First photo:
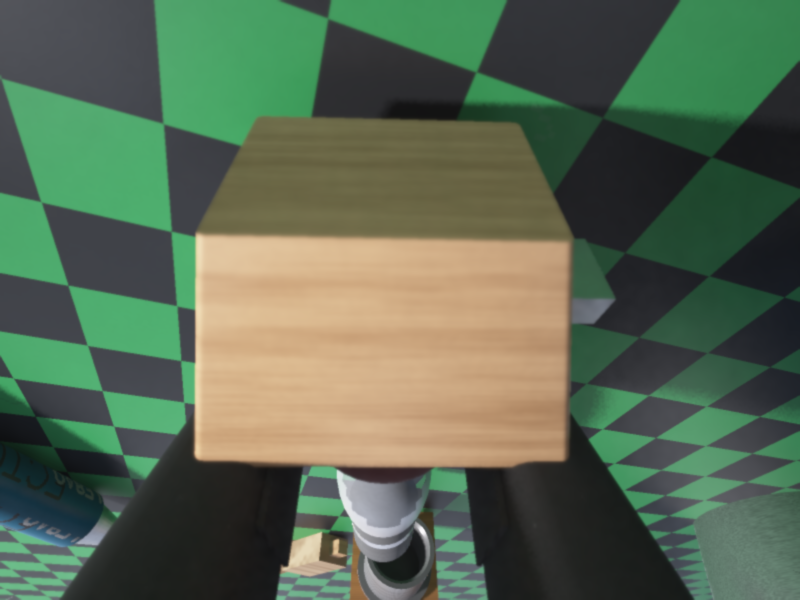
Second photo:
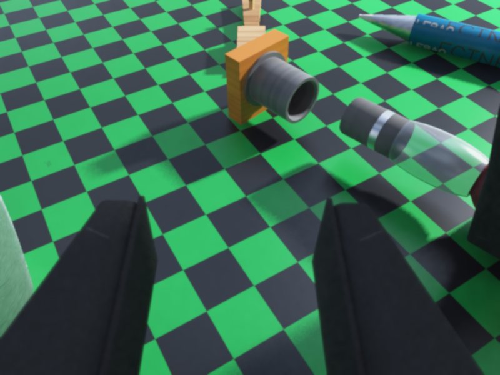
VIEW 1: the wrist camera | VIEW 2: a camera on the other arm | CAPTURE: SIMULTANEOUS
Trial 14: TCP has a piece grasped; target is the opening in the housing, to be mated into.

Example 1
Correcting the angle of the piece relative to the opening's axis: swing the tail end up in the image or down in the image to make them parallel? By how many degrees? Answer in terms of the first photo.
0°

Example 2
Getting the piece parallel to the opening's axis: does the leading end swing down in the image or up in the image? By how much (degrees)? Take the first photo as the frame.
0°

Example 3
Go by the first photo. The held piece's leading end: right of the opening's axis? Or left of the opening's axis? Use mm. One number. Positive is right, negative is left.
-6.0

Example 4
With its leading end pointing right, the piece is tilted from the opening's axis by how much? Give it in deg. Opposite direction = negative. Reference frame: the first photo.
3

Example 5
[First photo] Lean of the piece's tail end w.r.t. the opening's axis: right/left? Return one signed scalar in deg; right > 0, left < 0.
-3

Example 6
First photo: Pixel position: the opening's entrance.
(400, 548)

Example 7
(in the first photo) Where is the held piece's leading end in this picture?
(383, 528)

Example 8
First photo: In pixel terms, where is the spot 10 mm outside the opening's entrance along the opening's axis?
(404, 538)

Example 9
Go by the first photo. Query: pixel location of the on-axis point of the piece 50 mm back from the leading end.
(384, 437)

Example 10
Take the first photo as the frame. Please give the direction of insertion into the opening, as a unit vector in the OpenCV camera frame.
[-0.09, 0.69, 0.71]

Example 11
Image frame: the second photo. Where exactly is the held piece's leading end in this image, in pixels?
(350, 114)

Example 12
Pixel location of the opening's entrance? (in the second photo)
(302, 100)

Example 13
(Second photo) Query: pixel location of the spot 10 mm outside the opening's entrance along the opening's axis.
(322, 112)

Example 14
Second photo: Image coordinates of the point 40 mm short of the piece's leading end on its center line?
(451, 165)

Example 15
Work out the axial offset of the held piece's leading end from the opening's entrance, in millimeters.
18.6 mm

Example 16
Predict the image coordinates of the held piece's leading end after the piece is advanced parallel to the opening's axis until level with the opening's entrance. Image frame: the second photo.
(313, 93)

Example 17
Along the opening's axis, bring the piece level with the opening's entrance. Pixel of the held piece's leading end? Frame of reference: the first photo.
(379, 549)

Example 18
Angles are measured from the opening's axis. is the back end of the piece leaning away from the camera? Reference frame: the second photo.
yes

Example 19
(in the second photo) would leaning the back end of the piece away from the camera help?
no
